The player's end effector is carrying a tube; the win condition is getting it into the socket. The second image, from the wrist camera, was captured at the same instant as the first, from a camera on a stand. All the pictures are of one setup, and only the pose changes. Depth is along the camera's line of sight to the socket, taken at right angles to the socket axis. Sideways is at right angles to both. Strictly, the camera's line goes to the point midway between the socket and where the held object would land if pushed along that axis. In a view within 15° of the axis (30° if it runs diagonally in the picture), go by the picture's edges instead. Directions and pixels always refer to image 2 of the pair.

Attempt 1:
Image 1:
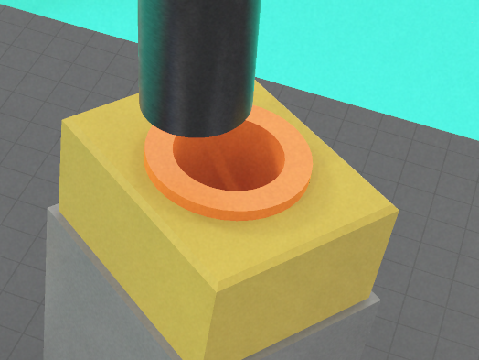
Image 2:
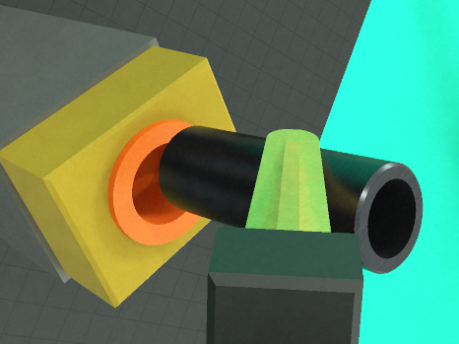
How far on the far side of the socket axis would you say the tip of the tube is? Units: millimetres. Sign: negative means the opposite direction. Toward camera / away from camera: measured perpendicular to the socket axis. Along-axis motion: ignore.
-8.6
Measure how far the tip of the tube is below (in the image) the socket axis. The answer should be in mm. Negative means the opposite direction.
-6.3
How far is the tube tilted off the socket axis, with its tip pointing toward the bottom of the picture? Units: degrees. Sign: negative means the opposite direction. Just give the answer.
5
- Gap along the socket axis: 17.2 mm

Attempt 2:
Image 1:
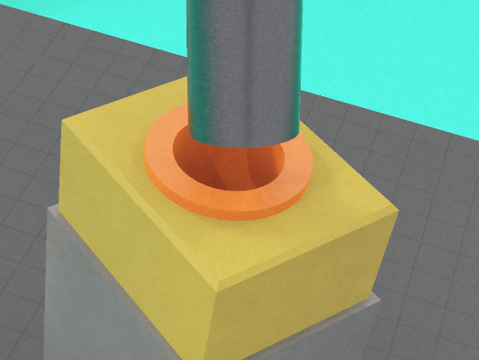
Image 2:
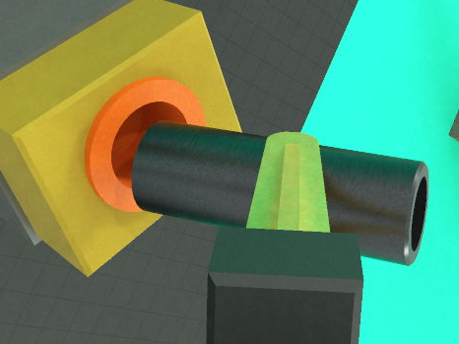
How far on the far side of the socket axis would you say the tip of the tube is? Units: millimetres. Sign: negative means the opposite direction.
-4.4
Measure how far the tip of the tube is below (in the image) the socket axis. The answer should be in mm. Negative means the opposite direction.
3.5
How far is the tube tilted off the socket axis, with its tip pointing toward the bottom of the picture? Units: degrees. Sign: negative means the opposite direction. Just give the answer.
16
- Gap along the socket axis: 10.5 mm

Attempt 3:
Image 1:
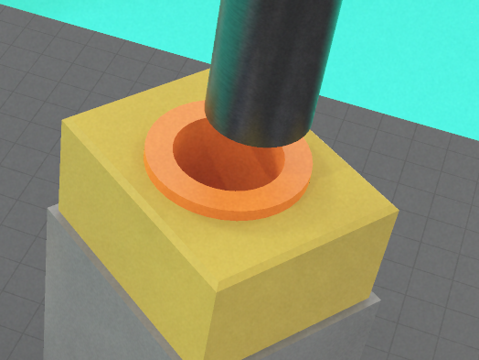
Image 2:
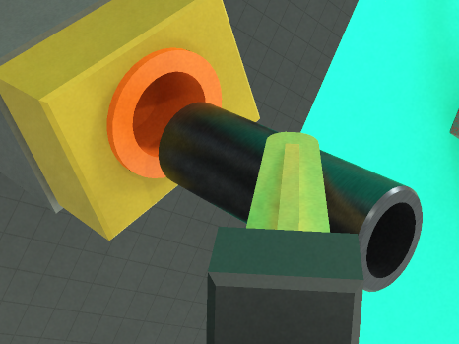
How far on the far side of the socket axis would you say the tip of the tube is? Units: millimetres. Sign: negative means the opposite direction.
2.1
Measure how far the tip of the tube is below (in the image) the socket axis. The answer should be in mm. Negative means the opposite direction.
4.0
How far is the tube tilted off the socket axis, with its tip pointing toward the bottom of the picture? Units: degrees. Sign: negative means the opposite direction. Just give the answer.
0
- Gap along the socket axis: 10.7 mm
